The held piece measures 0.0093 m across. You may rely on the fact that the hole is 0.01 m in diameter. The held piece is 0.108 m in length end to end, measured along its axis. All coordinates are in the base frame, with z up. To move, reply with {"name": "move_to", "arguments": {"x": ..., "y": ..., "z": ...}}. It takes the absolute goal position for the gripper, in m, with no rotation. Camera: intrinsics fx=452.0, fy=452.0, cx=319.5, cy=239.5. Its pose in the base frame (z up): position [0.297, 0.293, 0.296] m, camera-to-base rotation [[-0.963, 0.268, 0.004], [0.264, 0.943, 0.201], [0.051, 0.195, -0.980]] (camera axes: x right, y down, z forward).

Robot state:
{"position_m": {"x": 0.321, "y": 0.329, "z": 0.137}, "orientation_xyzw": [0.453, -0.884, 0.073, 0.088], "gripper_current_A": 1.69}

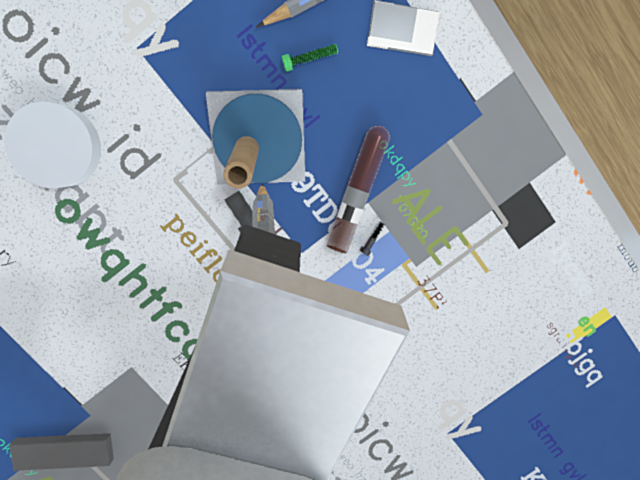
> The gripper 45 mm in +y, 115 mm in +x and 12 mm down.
{"name": "move_to", "arguments": {"x": 0.436, "y": 0.374, "z": 0.125}}
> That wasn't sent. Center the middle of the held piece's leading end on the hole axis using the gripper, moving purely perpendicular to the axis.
{"name": "move_to", "arguments": {"x": 0.332, "y": 0.322, "z": 0.138}}
